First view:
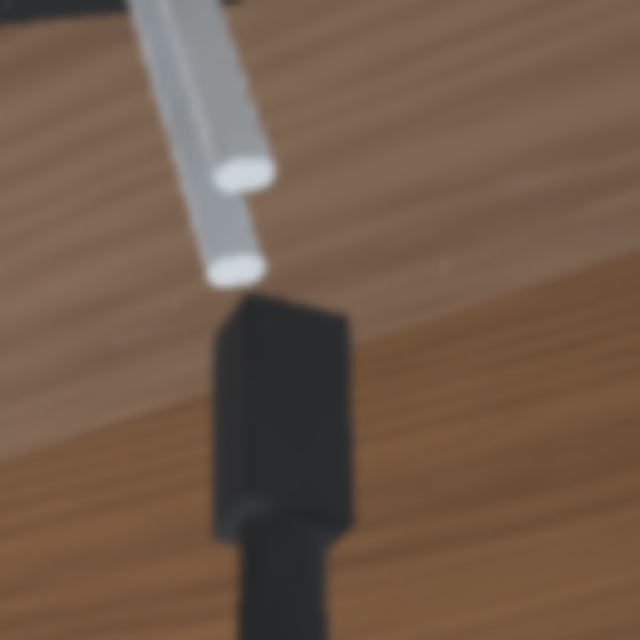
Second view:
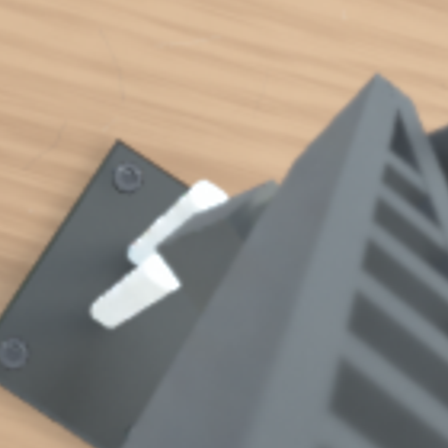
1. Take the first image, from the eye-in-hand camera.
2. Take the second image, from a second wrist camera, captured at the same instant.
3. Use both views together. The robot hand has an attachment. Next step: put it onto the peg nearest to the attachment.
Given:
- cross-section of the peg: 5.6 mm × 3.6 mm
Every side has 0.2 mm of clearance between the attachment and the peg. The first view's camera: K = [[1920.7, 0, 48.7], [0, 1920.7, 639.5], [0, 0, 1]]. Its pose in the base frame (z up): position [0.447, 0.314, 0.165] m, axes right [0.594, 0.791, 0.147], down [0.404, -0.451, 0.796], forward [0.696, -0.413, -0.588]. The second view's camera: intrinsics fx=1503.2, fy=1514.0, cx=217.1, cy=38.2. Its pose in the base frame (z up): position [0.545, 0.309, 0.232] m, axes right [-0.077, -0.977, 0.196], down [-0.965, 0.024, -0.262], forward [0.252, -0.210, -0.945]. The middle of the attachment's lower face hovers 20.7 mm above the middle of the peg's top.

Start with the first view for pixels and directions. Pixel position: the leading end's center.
[281, 325]
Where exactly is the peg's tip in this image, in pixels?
[245, 175]
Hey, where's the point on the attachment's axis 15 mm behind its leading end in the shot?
[282, 472]
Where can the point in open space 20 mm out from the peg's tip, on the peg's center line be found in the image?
[292, 323]
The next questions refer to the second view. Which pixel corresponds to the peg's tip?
[164, 271]
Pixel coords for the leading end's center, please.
[197, 262]
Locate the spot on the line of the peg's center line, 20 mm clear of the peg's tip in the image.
[190, 252]
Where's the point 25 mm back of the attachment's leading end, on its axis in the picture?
[294, 225]
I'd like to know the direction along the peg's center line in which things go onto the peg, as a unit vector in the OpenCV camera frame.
[-0.20, 0.26, 0.94]
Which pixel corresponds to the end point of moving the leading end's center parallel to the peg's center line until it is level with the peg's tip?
[169, 280]
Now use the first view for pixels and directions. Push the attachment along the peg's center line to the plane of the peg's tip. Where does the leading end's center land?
[232, 170]
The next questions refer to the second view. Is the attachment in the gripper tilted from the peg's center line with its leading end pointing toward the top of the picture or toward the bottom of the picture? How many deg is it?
down, 3°
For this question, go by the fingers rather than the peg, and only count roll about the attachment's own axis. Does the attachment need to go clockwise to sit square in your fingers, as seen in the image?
No
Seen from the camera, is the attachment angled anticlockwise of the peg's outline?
No
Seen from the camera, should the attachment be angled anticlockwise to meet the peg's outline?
Yes
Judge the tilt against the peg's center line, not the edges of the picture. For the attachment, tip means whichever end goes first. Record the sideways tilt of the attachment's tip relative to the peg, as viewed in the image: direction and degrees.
Left, 15°
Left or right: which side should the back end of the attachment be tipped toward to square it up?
Left
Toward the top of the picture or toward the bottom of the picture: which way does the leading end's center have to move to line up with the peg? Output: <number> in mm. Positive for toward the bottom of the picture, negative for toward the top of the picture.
-1
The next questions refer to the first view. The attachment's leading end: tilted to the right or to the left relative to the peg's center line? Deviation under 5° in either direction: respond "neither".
right
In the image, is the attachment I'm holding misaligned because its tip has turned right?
Yes
